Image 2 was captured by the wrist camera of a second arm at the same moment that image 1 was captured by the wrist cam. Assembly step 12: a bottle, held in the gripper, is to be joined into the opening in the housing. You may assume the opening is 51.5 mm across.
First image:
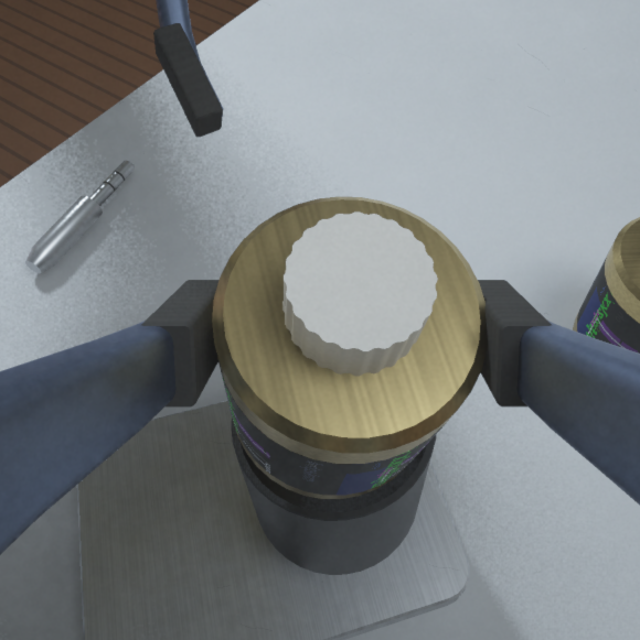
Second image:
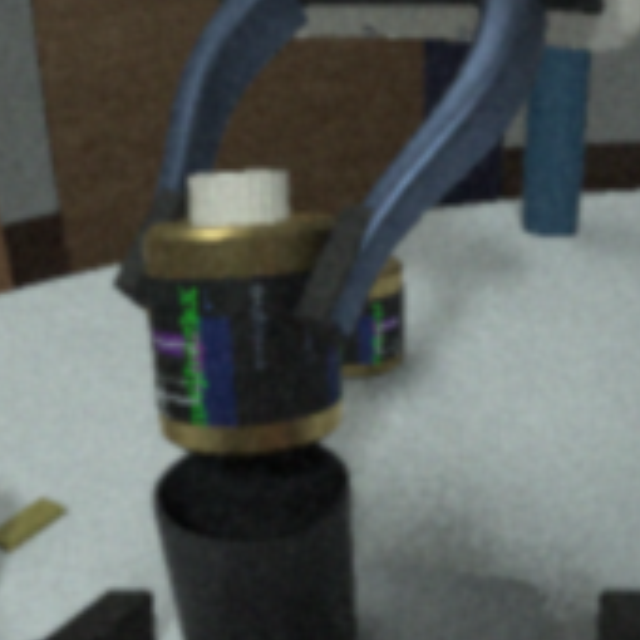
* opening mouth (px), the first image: (334, 414)
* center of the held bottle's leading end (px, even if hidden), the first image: (331, 396)
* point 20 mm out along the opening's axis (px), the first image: (333, 379)
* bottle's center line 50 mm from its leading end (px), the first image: (351, 318)
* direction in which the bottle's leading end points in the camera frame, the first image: [-0.09, 0.46, 0.88]
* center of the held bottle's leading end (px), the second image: (251, 427)
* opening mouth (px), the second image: (250, 483)
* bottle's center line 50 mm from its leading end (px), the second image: (241, 239)
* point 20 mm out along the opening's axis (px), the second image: (242, 419)
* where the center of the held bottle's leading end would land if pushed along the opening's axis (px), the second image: (257, 478)
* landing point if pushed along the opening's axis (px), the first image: (332, 424)

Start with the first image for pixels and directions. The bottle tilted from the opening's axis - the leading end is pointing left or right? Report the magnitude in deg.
left, 4.7°

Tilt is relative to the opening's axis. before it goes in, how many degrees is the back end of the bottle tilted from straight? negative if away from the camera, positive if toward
+10.3°

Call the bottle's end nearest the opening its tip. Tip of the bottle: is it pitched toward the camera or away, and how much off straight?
Away, 10.3°

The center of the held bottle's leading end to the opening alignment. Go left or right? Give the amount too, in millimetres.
right, 1 mm

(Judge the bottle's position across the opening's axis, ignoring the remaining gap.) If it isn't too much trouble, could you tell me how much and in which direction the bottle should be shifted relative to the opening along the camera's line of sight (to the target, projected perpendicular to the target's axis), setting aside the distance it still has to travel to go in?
3 mm away from the camera

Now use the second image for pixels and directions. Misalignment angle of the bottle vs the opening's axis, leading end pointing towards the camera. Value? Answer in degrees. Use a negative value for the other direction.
11.0

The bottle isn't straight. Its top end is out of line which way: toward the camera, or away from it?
away
